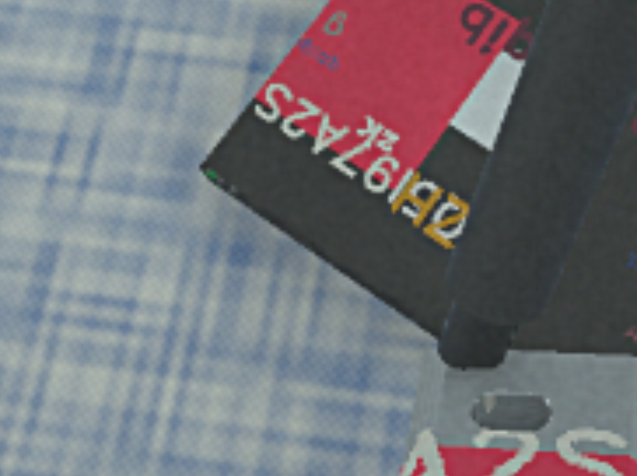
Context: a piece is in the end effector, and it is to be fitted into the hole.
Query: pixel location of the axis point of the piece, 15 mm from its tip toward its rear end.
(536, 187)
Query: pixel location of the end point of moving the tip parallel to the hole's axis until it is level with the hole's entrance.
(471, 371)
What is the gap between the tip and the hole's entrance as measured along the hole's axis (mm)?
1.6
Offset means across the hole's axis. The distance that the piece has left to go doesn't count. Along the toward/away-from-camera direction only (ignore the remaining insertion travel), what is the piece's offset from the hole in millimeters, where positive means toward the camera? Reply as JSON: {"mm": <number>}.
{"mm": -3.7}
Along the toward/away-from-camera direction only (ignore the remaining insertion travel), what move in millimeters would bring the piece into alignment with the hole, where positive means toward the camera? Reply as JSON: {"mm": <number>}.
{"mm": 3.7}
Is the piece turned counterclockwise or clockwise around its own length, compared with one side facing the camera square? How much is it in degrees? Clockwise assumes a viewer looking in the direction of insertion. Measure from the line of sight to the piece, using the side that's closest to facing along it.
30 deg counterclockwise
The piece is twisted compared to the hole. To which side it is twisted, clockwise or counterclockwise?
Counterclockwise
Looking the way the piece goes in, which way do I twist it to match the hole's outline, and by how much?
Clockwise, 20°
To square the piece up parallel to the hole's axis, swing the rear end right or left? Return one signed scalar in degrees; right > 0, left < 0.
-17
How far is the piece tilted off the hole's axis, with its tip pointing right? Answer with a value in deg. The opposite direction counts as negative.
-17
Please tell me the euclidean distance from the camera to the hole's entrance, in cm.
9.6 cm
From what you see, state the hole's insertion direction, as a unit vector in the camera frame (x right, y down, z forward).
[0.05, 0.89, 0.45]
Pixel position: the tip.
(470, 352)
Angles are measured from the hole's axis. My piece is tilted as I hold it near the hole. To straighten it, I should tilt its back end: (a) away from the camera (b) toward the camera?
a
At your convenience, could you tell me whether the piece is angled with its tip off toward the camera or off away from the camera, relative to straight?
Away
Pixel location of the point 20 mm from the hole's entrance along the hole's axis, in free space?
(500, 145)
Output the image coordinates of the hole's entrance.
(511, 411)
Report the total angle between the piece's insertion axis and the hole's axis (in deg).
19
